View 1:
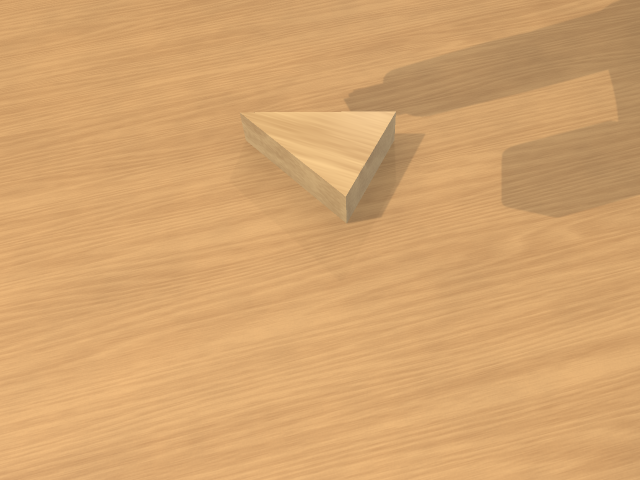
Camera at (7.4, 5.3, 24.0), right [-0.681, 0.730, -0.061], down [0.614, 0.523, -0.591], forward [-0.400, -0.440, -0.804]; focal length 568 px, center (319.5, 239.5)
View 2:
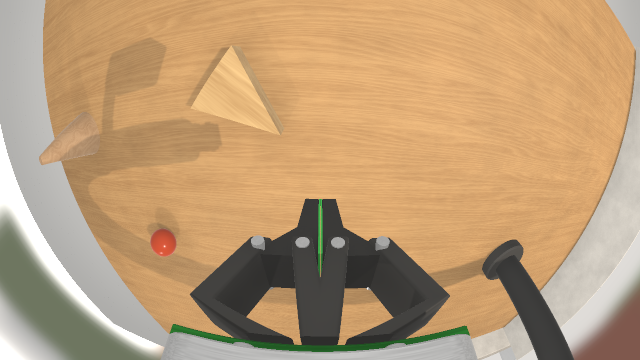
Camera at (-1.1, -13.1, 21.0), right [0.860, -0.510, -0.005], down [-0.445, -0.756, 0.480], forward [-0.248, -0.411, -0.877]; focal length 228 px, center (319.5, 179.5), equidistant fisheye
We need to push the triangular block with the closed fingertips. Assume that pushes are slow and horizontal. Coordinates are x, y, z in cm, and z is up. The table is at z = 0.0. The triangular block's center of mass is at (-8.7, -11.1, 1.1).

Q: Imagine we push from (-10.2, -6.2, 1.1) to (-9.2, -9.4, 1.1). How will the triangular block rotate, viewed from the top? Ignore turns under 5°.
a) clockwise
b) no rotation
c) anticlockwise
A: b
